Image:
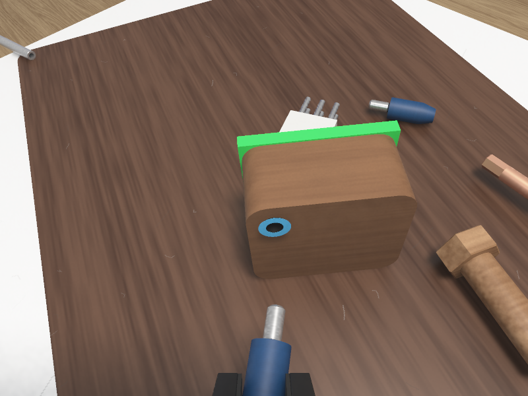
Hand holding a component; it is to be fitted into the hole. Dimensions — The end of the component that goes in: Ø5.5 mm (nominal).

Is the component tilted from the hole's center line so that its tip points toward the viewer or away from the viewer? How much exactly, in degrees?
6° toward
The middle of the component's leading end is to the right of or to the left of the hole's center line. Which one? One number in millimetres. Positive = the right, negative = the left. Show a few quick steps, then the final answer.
Tip at (276, 306), hole at (274, 227)
Gap along the axis ≈ 31.7 mm
Pushed straight in, it lands at (267, 220)
Its miss has a component of 6.1 px to the left
Scale that way ≈ 2.88 px/mm
Offset = 6.1 / 2.88 = 2.1 mm
Answer: -2.1
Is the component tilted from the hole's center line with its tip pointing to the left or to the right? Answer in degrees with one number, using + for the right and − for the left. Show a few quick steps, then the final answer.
Tip at (276, 306)
20 mm back along its center line: (266, 377)
If it were straight, that would be at (283, 375)
The difference has a component of 17.4 px to the left
At about 3.66 px/mm, that's 17.4 / 3.66 = 4.8 mm
Its rear end leans asin(4.8 / 20) = 14° that way, so its tip points to the right
Answer: 14
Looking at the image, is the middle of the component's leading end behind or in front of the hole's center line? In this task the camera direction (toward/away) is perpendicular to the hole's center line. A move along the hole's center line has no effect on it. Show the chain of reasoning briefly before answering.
Tip at (276, 306), hole at (274, 227)
Gap along the axis ≈ 31.7 mm
Pushed straight in, it lands at (267, 220)
Its miss has a component of 8.2 px toward the viewer
Scale that way ≈ 1.62 px/mm
Offset = 8.2 / 1.62 = 5.1 mm
Answer: In front
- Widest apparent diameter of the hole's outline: 18 px
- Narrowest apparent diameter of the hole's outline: 10 px
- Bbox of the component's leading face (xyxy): [270, 304, 283, 308]
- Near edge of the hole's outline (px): (274, 222)
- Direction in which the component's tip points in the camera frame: [0.15, -0.85, 0.50]
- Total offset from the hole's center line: 5.5 mm
